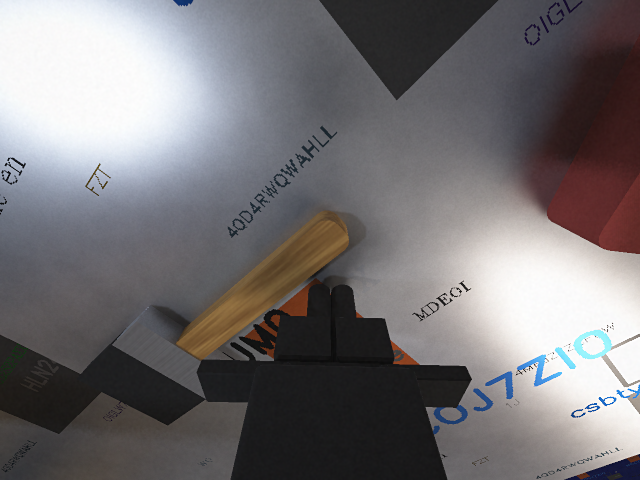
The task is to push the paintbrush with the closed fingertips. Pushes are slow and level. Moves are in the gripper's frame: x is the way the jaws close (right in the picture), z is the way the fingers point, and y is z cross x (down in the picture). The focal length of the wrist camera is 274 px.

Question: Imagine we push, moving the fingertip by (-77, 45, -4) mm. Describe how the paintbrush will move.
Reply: It slides along with almost no turn.

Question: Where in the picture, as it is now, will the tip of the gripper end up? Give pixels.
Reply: (198, 355)

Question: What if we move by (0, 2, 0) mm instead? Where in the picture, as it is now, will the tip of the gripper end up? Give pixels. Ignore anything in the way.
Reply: (330, 300)

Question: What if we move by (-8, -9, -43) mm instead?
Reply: (313, 361)

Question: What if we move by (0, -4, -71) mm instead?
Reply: (336, 457)
